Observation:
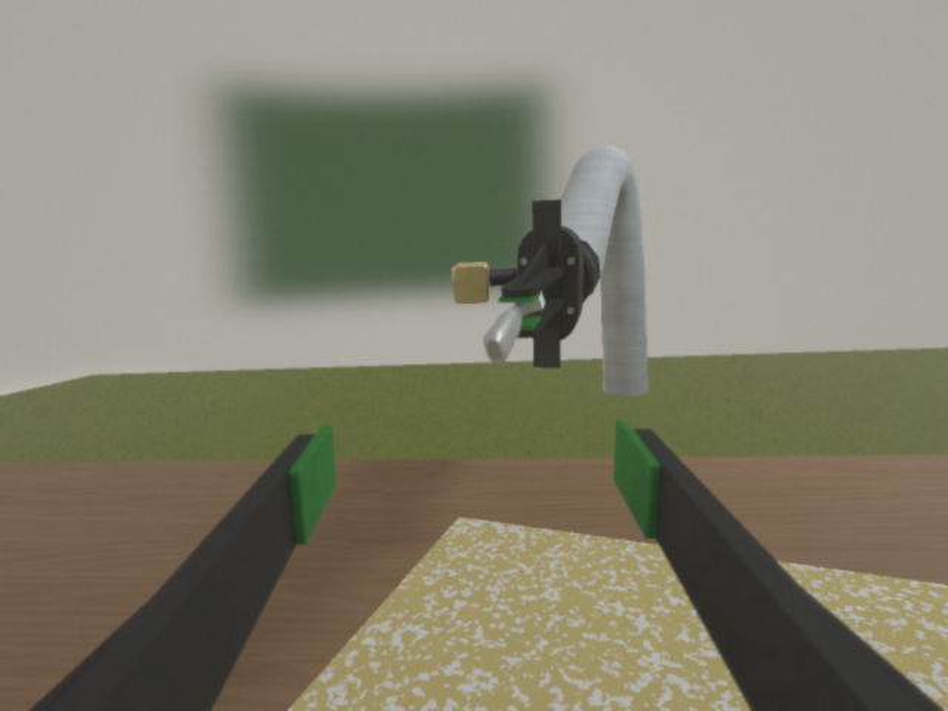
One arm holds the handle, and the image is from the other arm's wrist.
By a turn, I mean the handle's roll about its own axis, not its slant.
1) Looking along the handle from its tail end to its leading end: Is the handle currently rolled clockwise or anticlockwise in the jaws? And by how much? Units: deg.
16° clockwise
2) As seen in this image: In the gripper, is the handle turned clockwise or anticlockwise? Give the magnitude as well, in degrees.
16° anticlockwise
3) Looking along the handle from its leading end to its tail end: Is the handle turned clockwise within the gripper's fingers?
no
